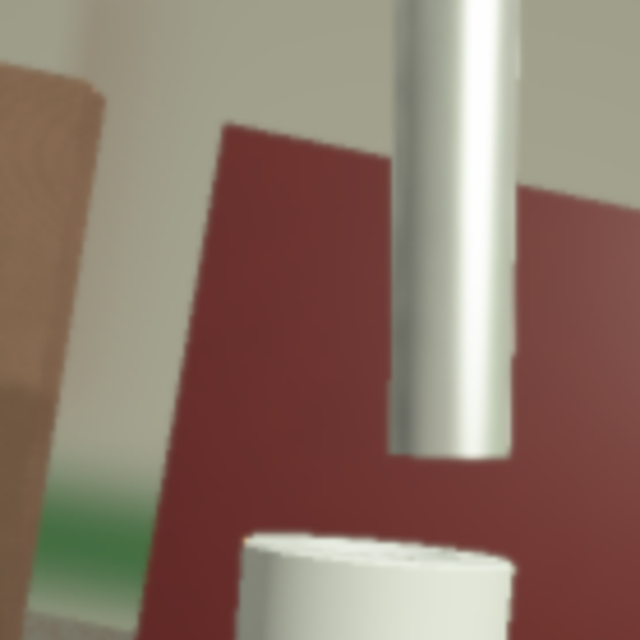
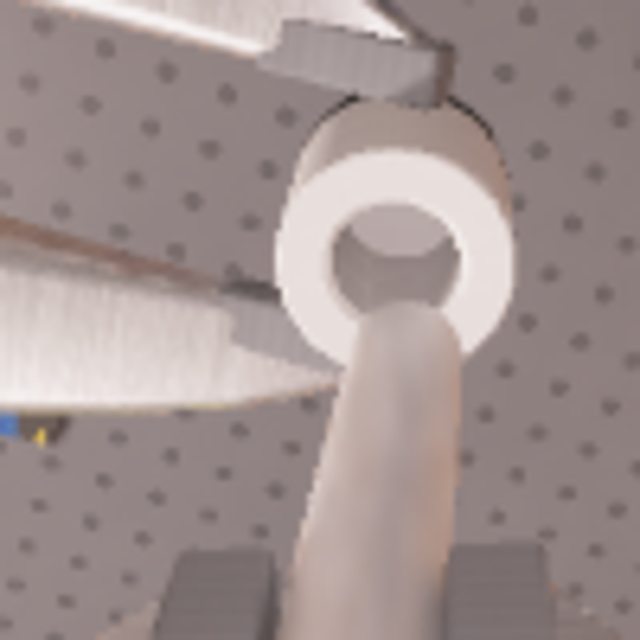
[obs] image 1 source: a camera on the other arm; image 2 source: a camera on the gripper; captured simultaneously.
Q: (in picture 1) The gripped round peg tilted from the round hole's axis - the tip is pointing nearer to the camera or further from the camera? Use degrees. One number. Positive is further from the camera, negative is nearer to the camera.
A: +2
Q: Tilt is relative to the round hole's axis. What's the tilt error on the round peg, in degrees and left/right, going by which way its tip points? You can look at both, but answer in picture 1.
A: 5° right
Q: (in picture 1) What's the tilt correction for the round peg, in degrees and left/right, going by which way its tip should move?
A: 5° left
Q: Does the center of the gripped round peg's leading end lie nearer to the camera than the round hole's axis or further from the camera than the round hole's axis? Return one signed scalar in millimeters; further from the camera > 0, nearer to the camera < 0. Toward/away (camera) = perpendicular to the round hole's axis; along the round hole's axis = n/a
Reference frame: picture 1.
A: +2.0
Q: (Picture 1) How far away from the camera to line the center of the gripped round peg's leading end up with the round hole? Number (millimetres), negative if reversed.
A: -2.0
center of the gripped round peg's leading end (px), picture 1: [449, 455]
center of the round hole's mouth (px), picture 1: [379, 549]
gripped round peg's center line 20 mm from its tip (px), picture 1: [453, 207]
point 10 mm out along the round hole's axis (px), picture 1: [390, 428]
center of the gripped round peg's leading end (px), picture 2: [406, 355]
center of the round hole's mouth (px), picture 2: [396, 267]
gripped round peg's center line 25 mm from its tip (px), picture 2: [390, 456]
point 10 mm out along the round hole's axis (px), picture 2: [393, 305]
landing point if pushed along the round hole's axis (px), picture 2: [408, 321]
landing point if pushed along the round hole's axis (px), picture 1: [440, 553]
